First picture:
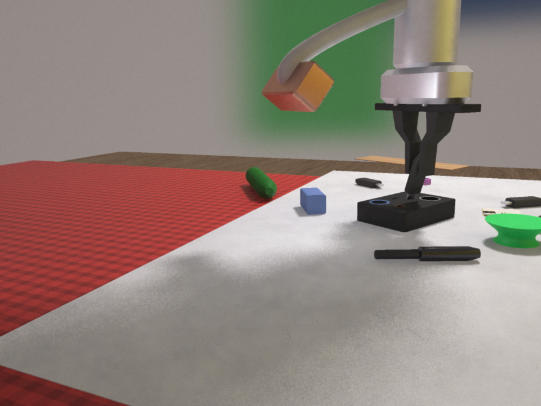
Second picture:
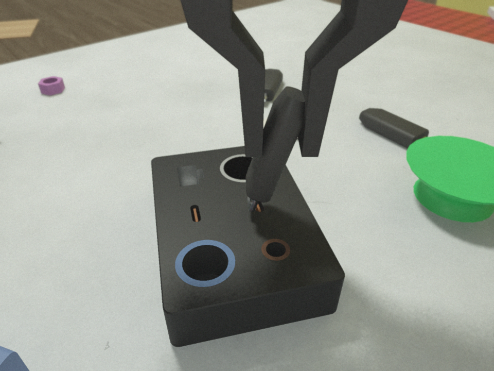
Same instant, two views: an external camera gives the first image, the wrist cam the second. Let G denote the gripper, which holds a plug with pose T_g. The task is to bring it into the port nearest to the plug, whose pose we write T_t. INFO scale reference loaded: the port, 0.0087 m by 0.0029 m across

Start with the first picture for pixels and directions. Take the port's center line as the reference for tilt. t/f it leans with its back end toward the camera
true
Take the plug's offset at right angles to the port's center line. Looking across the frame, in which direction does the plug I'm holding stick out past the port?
To the left.
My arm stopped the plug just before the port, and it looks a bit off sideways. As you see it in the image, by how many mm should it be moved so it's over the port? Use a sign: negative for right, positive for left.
-4.5 mm
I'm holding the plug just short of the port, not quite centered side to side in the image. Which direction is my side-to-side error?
Leftward.
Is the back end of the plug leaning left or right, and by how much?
Right, 13.3°
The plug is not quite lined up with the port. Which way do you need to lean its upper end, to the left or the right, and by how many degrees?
To the left, 13.3°
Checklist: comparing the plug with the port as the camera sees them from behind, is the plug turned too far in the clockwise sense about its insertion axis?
Yes
